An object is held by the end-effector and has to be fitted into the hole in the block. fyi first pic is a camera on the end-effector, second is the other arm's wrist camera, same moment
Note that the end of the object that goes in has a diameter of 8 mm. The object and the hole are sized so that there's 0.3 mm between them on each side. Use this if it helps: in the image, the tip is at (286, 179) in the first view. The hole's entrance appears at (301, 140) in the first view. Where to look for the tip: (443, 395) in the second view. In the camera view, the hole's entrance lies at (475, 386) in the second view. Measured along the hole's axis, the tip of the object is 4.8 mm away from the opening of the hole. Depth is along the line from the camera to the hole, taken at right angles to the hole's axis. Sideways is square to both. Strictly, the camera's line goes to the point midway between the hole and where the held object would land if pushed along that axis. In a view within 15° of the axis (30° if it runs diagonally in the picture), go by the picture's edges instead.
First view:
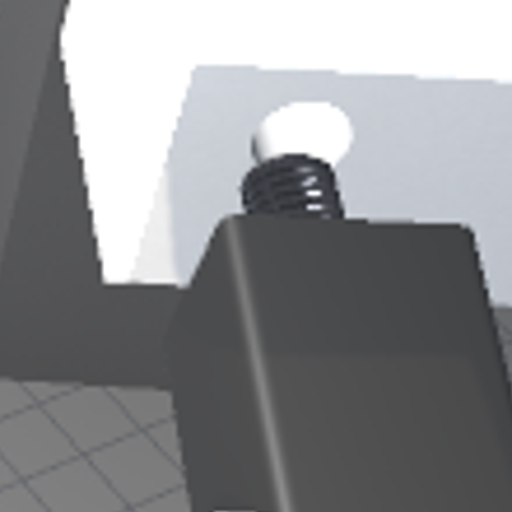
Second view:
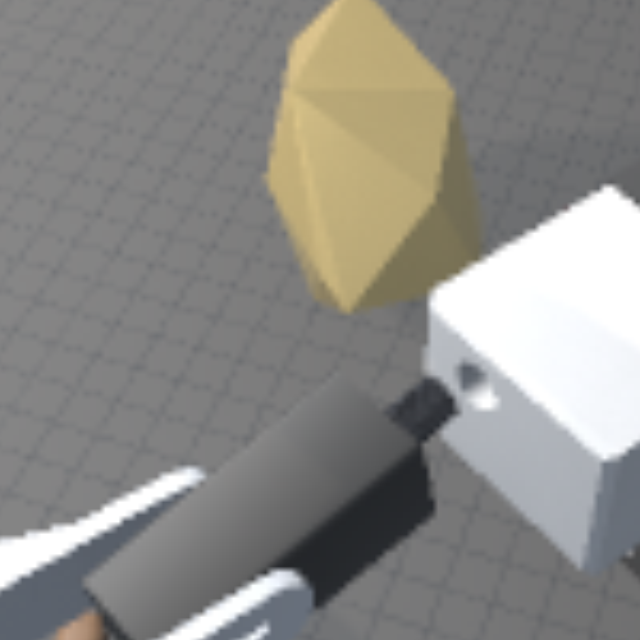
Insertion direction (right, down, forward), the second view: [0.77, -0.42, 0.48]
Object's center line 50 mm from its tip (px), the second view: (183, 608)
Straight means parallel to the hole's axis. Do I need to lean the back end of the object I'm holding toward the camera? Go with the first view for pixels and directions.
Yes.
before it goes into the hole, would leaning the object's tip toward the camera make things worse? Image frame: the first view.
yes
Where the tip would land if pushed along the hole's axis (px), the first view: (275, 143)
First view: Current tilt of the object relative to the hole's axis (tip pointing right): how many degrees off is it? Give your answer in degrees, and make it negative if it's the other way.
+4
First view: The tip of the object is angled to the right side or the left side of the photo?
It is angled to the right side.
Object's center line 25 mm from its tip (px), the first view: (338, 431)
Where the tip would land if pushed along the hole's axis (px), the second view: (466, 380)
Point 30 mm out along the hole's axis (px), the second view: (321, 484)
